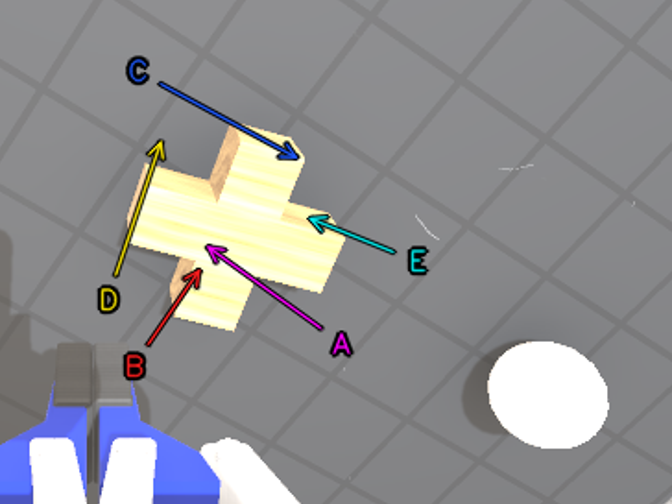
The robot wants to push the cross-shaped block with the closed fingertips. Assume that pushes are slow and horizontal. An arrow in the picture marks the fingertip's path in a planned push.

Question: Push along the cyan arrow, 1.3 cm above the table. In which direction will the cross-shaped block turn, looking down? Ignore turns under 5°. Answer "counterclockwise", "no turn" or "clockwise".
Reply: counterclockwise
